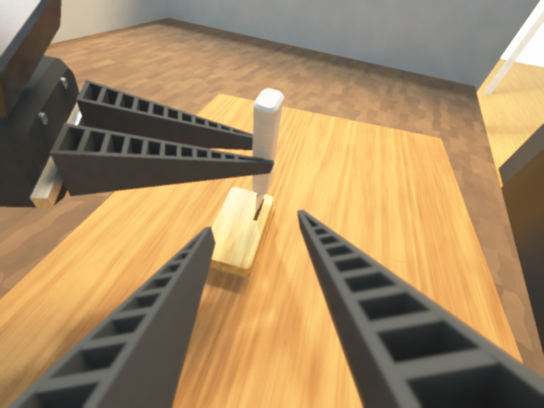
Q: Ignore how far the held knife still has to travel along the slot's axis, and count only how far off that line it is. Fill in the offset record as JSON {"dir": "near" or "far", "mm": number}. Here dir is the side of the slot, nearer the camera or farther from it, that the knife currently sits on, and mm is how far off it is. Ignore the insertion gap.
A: {"dir": "far", "mm": 4}
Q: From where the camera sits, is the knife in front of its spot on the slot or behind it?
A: behind
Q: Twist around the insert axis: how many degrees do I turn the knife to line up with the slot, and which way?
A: 5°, counterclockwise
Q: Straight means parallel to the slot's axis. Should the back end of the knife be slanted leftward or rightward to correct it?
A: It should be slanted leftward.
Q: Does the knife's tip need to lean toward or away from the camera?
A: It needs to lean toward the camera.
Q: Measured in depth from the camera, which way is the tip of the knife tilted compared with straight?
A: Away from the camera
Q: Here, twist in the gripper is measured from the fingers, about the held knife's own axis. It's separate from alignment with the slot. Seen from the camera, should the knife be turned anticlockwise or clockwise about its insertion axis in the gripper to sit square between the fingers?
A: Anticlockwise
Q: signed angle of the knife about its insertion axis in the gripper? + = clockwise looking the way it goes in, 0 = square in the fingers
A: +32°
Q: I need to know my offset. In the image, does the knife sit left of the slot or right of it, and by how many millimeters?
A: Right of it, 2 mm
